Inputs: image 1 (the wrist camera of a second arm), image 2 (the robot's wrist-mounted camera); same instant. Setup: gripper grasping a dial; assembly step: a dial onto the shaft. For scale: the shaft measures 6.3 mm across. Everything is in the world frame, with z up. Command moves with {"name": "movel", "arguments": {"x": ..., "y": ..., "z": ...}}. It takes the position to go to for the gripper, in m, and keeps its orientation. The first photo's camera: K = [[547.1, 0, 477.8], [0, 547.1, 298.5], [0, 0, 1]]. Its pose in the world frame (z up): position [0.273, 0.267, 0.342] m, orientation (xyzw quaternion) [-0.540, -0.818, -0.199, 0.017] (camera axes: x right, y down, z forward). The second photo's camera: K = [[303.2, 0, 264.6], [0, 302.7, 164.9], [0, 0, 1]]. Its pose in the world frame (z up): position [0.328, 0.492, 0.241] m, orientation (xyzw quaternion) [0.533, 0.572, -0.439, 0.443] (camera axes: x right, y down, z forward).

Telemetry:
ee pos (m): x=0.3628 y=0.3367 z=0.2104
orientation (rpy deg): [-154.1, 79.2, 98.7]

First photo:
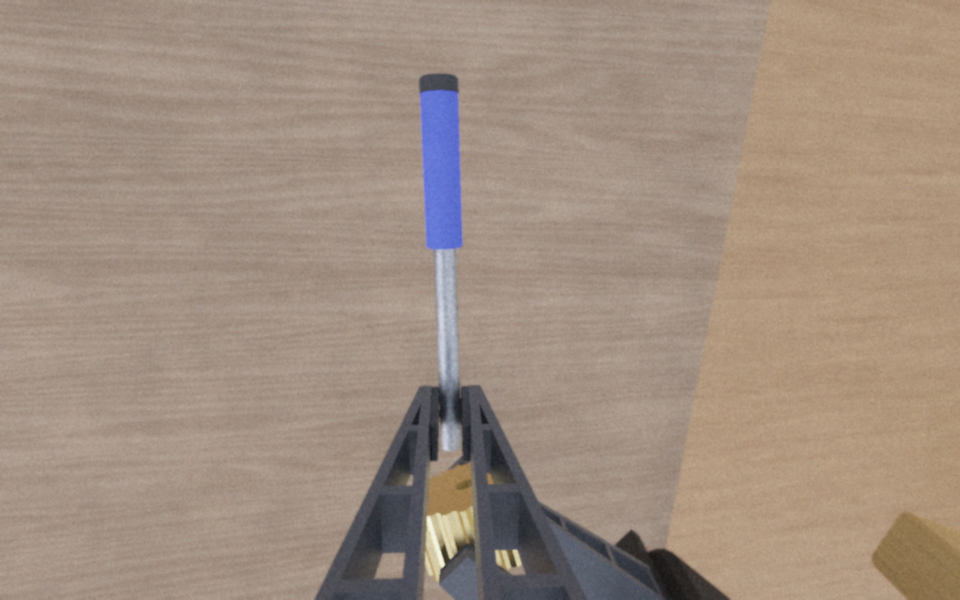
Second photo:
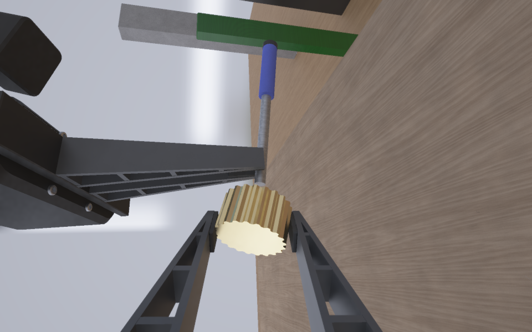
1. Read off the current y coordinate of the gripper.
0.3367
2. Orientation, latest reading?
[-154.1, 79.2, 98.7]
